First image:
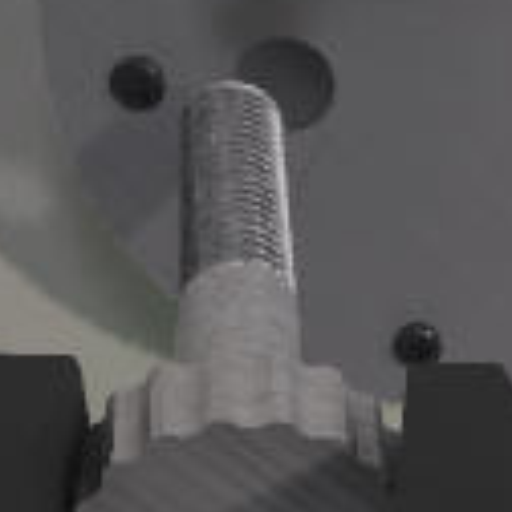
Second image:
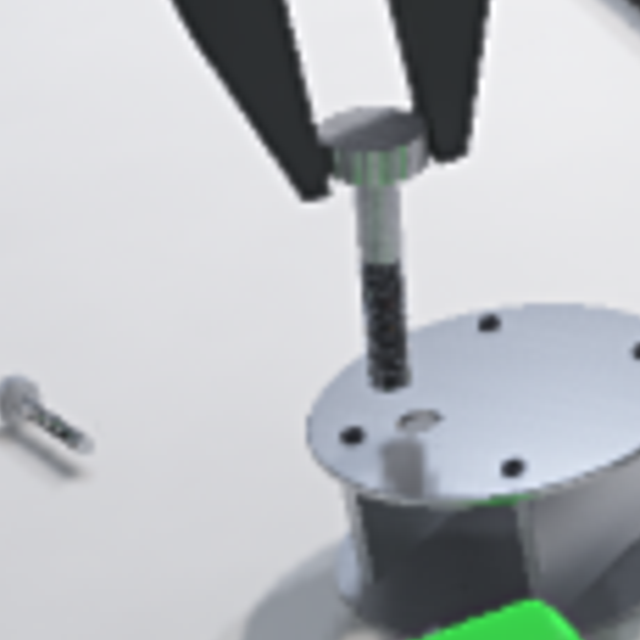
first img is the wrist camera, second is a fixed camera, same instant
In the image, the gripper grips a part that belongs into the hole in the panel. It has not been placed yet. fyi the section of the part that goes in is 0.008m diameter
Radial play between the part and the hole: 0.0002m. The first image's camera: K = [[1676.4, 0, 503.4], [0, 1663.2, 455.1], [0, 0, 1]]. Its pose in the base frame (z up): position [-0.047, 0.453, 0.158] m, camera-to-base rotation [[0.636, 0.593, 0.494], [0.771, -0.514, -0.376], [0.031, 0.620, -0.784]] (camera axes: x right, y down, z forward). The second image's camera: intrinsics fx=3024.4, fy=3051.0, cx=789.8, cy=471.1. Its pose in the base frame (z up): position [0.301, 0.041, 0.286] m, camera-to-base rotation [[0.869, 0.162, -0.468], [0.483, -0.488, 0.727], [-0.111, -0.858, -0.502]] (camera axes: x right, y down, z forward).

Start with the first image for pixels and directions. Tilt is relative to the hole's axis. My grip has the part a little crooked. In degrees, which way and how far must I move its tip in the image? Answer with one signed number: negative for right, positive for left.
-6.4°
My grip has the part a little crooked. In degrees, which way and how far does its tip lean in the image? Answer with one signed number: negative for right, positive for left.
6.4°
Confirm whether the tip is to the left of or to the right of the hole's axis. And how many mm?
3 mm left
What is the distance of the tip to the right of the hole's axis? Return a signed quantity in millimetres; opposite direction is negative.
-3
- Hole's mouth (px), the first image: [284, 85]
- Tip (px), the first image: [232, 124]
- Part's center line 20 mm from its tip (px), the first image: [236, 269]
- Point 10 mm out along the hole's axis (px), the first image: [275, 142]
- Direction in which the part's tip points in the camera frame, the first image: [-0.14, -0.65, 0.75]
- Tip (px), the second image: [390, 382]
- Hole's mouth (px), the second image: [418, 422]
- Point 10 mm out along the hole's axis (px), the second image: [408, 372]
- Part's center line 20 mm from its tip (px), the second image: [382, 279]
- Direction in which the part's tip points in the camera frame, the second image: [0.00, 0.86, 0.51]
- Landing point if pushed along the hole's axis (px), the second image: [399, 424]
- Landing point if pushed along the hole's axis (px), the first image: [242, 75]
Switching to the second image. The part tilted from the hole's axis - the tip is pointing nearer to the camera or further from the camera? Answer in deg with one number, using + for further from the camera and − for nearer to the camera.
1.5
